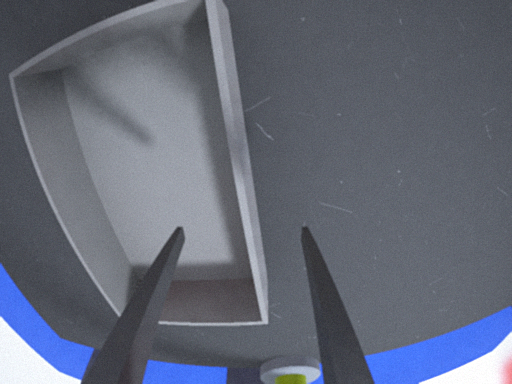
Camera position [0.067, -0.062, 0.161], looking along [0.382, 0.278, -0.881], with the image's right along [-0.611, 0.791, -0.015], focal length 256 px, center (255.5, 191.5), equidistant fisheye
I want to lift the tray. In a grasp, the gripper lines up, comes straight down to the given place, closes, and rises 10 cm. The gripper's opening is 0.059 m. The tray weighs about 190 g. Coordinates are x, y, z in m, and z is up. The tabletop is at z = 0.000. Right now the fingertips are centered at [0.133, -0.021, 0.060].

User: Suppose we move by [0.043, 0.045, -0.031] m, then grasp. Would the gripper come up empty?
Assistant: No

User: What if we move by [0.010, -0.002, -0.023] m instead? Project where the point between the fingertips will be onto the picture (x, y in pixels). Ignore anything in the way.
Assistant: [230, 218]

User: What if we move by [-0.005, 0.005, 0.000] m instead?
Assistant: [254, 232]

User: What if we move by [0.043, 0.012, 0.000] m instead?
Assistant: [215, 286]

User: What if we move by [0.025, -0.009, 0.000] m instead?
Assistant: [201, 253]
